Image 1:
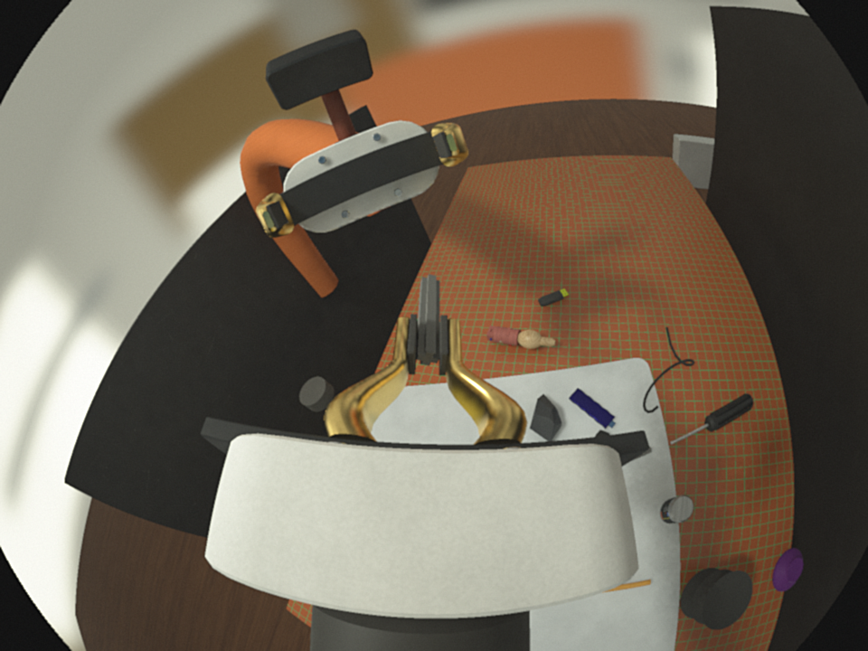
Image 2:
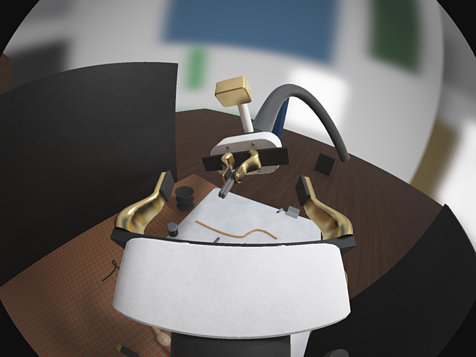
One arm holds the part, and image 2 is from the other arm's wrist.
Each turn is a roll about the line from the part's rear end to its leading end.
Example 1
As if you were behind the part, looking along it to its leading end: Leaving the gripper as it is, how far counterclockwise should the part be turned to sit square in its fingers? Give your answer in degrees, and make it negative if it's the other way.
14
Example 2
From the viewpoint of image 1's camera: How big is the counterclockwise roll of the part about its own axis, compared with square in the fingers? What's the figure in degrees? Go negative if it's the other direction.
-14
